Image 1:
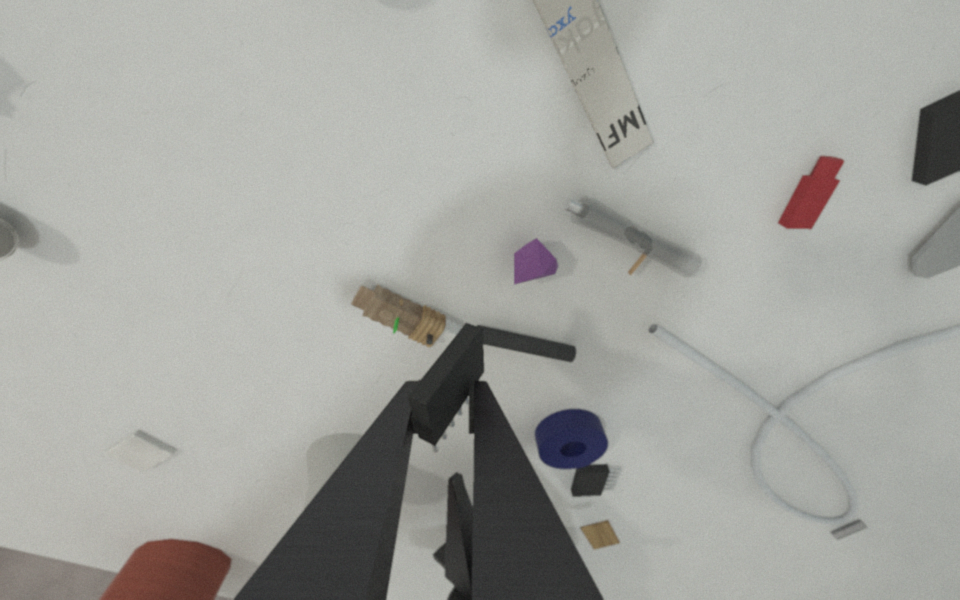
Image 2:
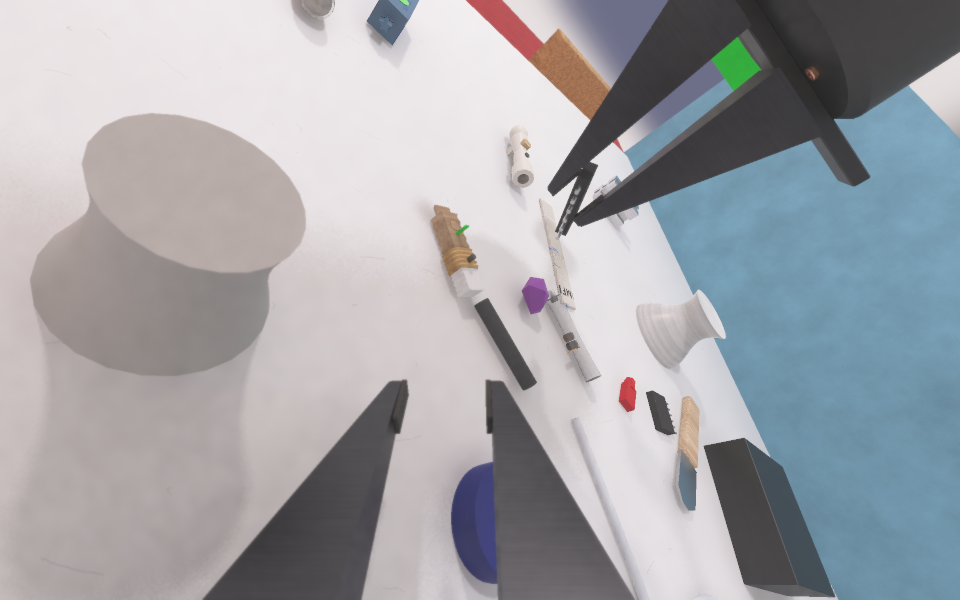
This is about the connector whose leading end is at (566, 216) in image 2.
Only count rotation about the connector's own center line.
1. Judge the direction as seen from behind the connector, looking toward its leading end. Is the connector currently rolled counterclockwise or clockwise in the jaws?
Clockwise
